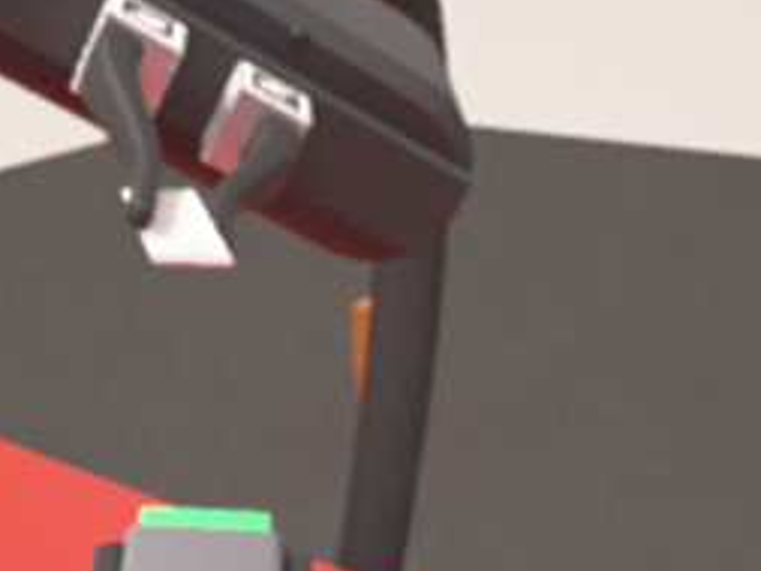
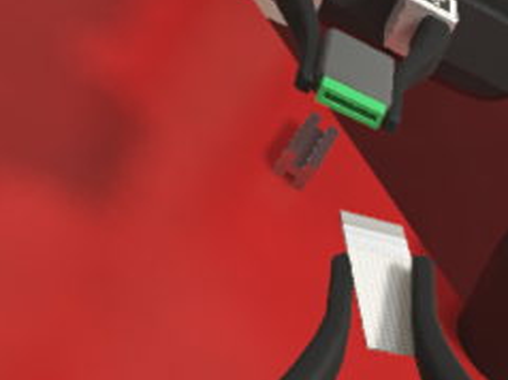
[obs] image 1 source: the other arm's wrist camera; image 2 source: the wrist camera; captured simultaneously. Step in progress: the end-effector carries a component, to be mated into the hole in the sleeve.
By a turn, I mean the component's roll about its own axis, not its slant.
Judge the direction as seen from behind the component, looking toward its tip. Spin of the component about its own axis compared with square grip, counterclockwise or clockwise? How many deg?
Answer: 23° clockwise
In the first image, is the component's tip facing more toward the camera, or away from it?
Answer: Toward
